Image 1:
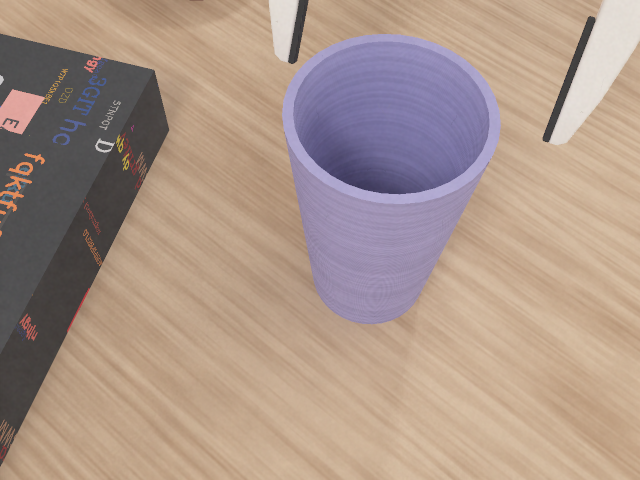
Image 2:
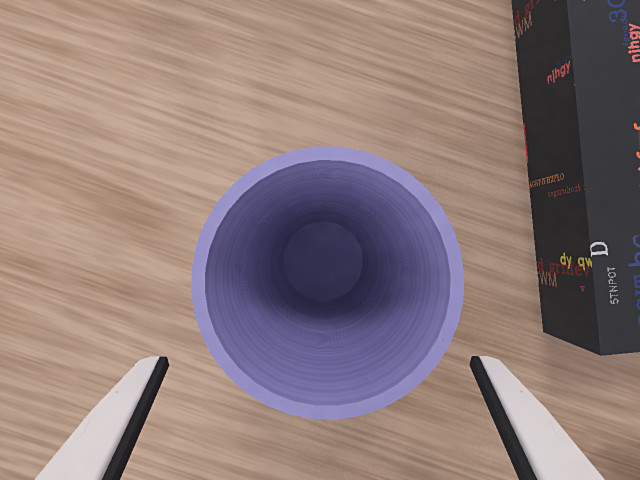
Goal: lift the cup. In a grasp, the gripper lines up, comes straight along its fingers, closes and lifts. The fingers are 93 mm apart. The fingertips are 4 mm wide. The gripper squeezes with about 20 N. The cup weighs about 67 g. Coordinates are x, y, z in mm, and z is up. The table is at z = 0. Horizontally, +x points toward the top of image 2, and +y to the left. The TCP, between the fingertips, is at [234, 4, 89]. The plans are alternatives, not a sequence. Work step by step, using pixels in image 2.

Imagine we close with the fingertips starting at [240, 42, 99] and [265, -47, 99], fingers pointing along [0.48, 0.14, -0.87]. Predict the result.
Open fingertips: [183, 349] and [500, 259]
Their height above the table: 99 mm
Way in: clear.
The fingers overlap it by 13 mm from their tips.
Width at the pads: 65 mm
Once gripped, the pads press on it about 20° from head-on.
Weight: about 67 g
Center of mass: [324, 267]
The pads can hold that.
Answer: It's held firmly, and lifts cleanly.

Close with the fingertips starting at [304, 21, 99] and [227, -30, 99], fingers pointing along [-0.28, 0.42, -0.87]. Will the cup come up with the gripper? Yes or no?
Open fingertips: [258, 121] and [441, 395]
Their height above the table: 99 mm
Way in: clear.
The fingers overlap it by 13 mm from their tips.
Width at the pads: 64 mm
Once gripped, the pads press on it about 10° from head-on.
Weight: about 67 g
Center of mass: [324, 267]
The pads can hold that.
Answer: Yes
